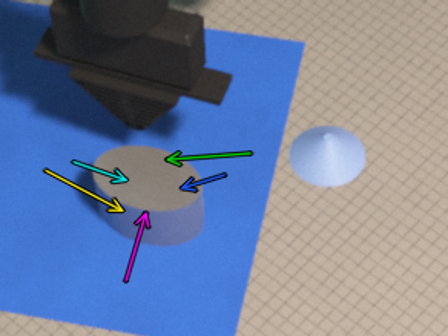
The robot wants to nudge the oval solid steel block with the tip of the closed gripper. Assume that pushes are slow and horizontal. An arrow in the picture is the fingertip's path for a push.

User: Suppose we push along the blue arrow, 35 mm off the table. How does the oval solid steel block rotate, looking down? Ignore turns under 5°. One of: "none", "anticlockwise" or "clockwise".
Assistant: clockwise
